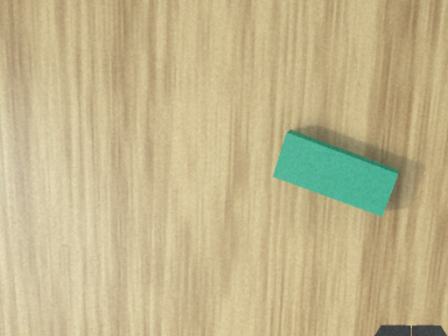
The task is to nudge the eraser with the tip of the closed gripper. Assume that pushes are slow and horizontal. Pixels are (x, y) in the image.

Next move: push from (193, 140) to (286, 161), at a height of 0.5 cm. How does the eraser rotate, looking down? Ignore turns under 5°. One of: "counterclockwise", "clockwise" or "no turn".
no turn

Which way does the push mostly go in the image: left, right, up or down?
right
